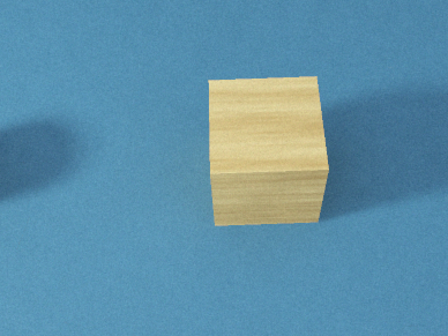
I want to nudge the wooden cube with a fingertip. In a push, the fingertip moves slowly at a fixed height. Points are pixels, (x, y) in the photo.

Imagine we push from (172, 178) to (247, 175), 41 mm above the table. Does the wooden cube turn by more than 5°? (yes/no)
yes
